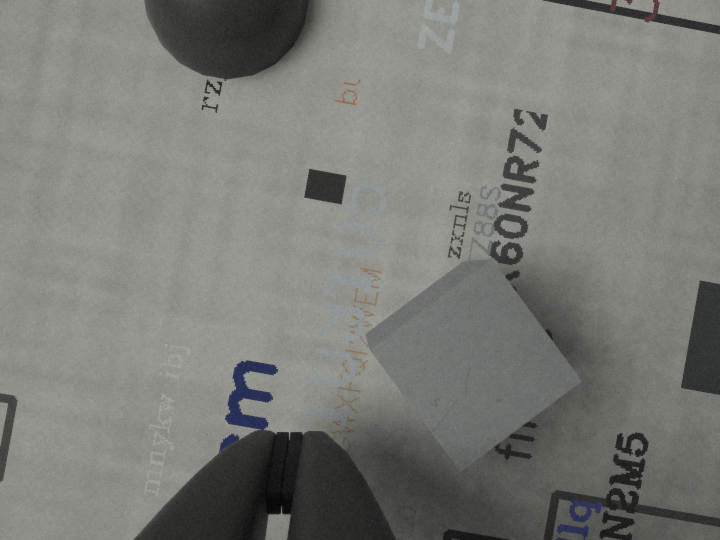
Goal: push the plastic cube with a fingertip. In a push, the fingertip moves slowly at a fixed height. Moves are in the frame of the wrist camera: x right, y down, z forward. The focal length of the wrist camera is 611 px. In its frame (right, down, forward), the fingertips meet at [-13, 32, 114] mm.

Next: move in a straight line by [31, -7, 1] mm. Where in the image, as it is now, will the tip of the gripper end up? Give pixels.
[457, 399]

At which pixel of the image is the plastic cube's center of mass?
[461, 355]

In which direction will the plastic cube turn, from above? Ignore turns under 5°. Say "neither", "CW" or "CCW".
CCW

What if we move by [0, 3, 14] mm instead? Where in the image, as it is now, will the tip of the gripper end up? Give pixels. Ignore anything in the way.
[297, 438]

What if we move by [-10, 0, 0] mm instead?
[238, 440]
